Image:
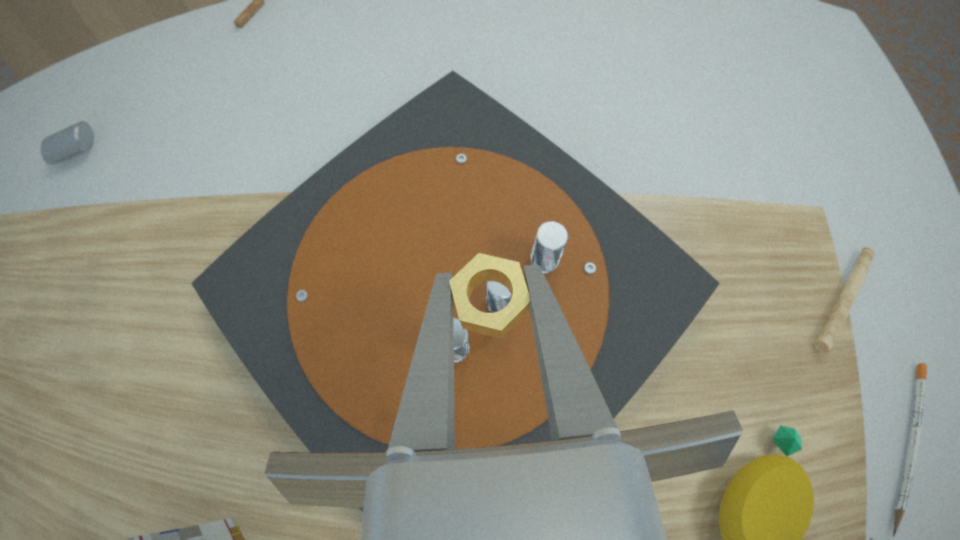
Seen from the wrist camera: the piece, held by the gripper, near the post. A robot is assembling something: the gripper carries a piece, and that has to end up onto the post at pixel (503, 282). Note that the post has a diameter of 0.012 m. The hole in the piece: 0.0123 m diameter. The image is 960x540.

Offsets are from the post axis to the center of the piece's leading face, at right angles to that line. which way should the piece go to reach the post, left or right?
right
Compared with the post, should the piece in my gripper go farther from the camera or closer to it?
It should go farther from the camera.
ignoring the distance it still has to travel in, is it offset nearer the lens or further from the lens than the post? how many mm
nearer the lens, 17 mm
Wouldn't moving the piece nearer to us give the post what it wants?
No
